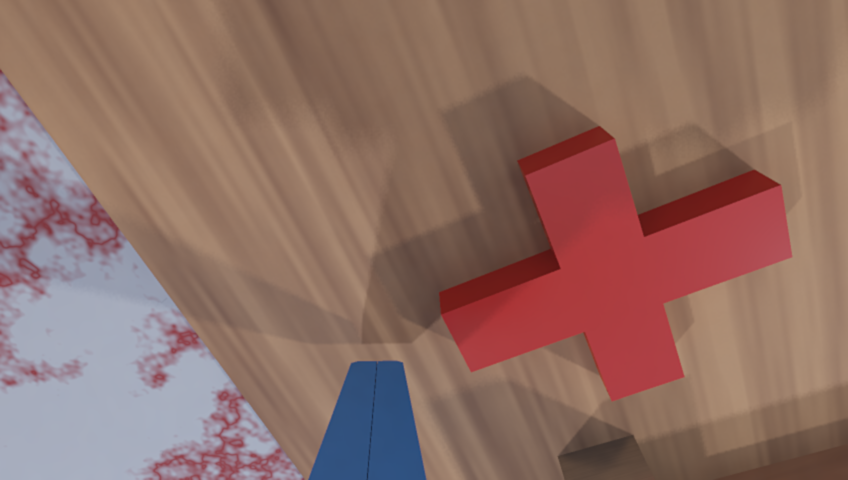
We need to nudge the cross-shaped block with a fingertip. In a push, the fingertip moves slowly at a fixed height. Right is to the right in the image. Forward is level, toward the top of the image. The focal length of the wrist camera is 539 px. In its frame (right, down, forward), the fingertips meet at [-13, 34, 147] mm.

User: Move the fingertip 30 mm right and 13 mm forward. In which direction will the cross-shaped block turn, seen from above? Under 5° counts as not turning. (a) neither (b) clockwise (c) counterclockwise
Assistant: a

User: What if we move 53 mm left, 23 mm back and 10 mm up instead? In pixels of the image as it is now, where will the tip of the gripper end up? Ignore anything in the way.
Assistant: [184, 461]

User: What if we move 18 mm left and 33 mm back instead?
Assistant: [322, 453]
